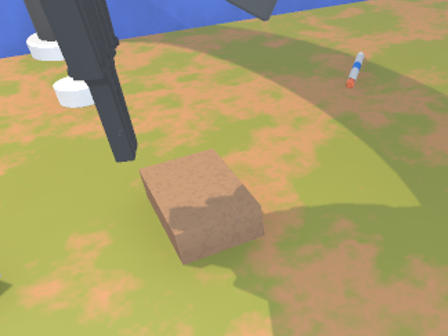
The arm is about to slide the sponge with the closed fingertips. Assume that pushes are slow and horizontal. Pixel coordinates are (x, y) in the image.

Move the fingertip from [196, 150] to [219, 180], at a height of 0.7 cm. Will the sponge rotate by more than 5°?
Yes
